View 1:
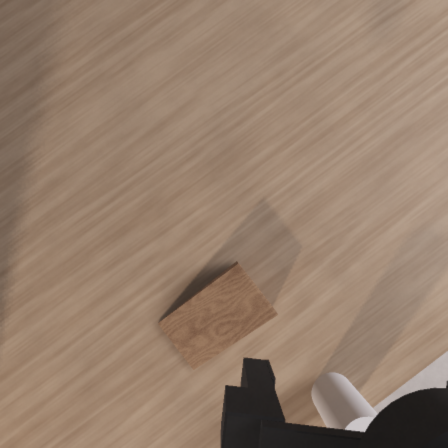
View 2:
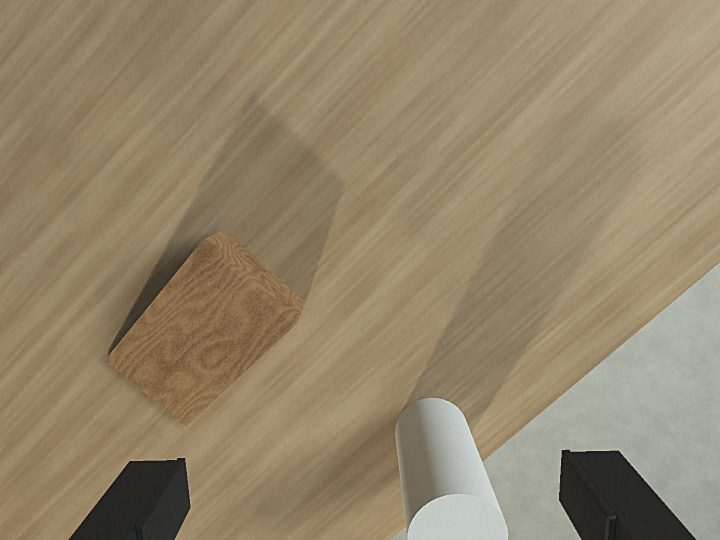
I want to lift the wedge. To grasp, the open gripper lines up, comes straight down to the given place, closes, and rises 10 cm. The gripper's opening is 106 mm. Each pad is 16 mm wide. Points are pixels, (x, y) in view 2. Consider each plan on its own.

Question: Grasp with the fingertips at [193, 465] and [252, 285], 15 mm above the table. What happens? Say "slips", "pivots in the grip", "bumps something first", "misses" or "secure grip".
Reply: bumps something first

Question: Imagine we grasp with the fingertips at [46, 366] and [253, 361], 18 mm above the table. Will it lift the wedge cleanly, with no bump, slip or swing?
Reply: No
